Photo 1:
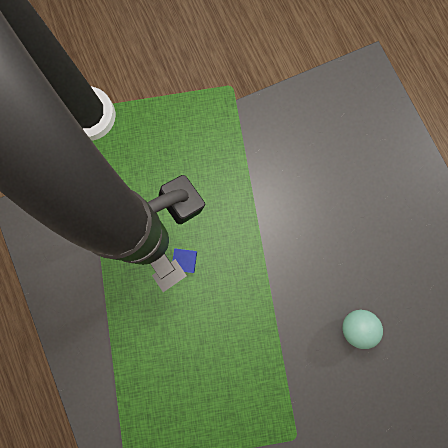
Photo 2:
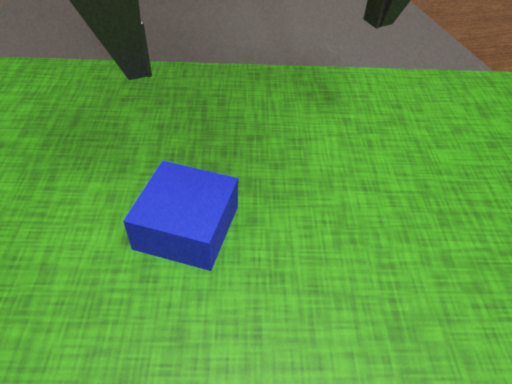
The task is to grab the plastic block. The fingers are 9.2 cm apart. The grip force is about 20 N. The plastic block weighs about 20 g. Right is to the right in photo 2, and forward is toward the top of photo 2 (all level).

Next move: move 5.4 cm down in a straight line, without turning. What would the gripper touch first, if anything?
The plastic block
